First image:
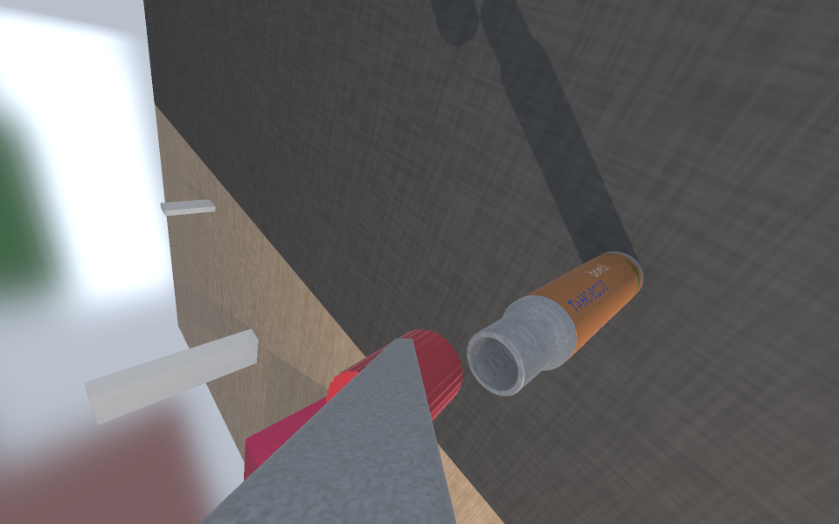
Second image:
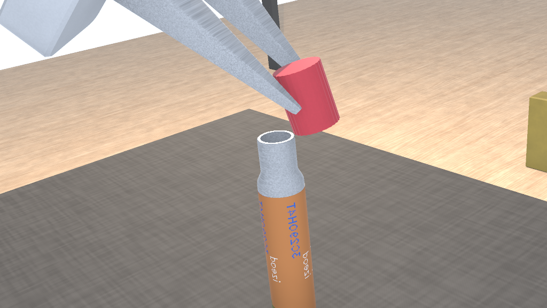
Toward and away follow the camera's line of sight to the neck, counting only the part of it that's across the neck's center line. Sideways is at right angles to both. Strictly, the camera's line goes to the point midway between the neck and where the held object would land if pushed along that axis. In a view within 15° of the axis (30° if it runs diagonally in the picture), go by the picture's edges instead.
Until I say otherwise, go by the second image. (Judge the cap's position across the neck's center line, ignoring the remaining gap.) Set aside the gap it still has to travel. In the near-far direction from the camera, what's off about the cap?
It's too near the camera.
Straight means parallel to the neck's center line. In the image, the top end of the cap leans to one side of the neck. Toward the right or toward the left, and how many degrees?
Toward the left, 14°
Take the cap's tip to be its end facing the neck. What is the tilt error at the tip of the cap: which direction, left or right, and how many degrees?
Right, 14°
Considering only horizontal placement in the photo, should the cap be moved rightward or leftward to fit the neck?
It should be moved leftward.
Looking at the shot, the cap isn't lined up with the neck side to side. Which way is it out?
Right
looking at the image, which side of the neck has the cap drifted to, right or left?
right
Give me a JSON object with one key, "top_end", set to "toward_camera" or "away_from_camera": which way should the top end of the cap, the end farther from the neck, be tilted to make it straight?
{"top_end": "toward_camera"}
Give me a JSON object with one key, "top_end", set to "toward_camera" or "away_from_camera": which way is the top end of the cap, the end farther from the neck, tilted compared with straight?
{"top_end": "away_from_camera"}
